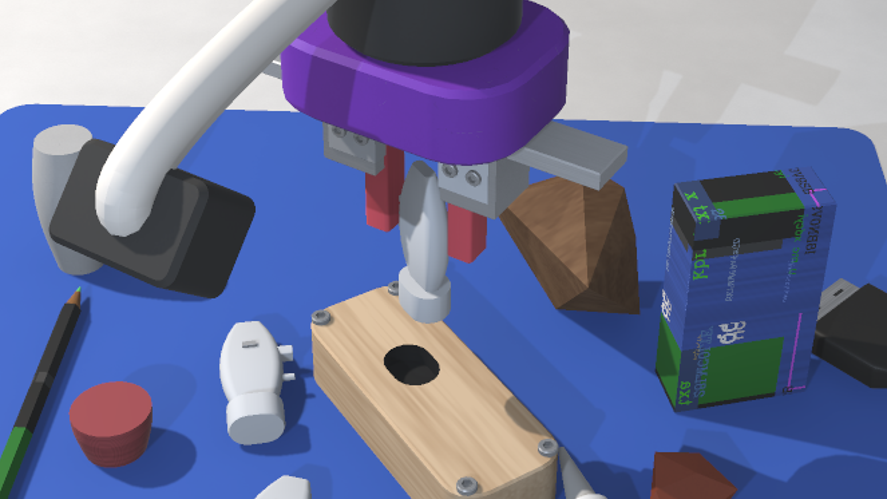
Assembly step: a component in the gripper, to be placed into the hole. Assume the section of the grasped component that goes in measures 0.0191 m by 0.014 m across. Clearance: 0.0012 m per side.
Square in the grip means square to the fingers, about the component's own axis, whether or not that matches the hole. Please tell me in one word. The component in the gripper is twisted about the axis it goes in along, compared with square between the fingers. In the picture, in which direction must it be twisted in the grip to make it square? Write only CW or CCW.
CCW

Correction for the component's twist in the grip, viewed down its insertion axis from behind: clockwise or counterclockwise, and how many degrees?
Counterclockwise 26°

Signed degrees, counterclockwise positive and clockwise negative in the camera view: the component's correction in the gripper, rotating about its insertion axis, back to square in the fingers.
26°

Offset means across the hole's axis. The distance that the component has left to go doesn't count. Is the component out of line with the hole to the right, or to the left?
right

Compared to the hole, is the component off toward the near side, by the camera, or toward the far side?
Toward the near side, 11 mm.
